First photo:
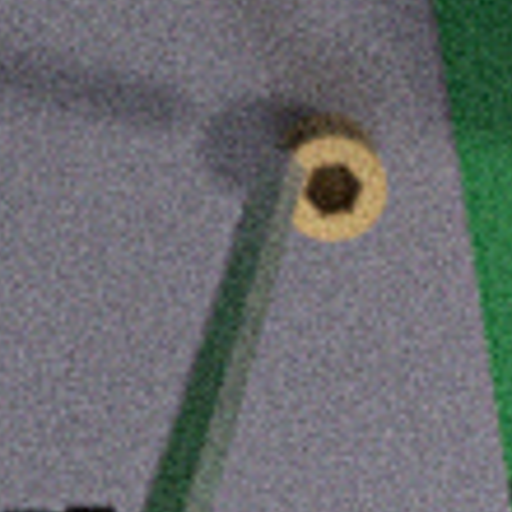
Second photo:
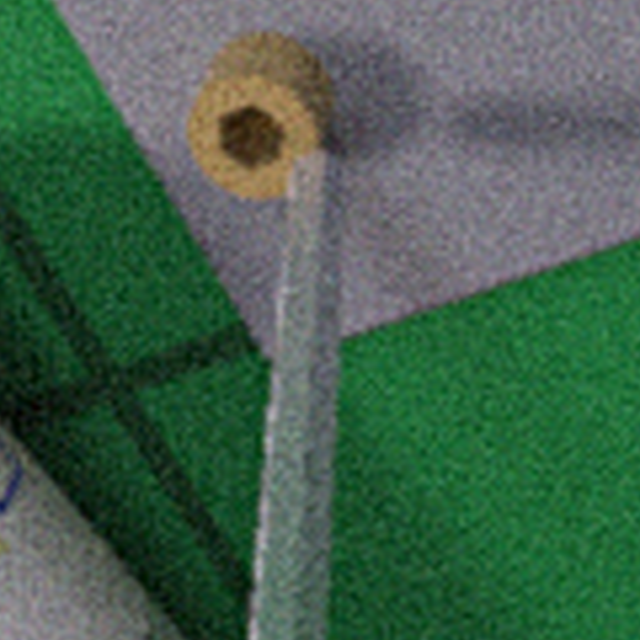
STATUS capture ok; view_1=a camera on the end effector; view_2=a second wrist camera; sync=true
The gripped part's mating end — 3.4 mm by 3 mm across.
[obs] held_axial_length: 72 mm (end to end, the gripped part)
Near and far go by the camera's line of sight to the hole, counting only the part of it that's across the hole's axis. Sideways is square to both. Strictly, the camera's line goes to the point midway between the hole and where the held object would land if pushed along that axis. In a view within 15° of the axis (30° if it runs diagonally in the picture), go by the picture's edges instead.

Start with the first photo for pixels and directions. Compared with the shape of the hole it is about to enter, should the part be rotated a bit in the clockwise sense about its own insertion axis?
No
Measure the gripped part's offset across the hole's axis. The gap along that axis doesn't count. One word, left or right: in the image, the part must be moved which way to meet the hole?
right
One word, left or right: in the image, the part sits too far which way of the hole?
left
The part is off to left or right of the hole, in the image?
Left
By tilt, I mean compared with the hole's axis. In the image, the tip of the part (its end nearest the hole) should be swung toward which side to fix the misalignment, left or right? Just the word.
left
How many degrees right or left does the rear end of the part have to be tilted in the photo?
9.6° right.
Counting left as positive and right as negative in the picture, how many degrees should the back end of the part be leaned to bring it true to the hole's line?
-9.6°
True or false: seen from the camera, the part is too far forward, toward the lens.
True
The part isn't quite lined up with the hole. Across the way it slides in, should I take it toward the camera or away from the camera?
away
